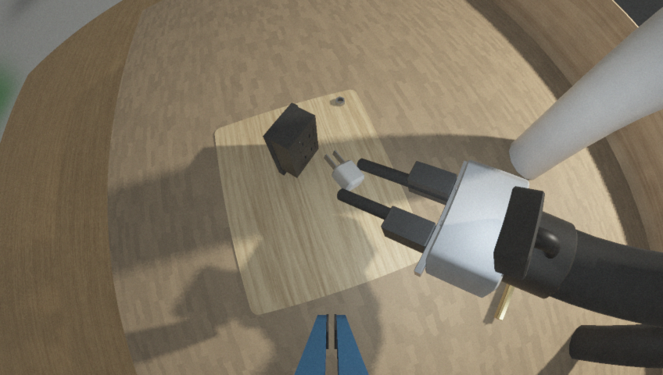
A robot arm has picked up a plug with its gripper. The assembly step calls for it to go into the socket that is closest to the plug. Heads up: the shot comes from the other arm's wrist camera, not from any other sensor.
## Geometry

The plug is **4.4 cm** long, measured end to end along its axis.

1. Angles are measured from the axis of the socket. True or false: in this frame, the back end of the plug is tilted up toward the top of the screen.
False

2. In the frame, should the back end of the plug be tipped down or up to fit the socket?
up

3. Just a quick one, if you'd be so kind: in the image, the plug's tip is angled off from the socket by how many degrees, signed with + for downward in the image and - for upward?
-19°

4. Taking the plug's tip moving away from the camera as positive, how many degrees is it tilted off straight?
7°
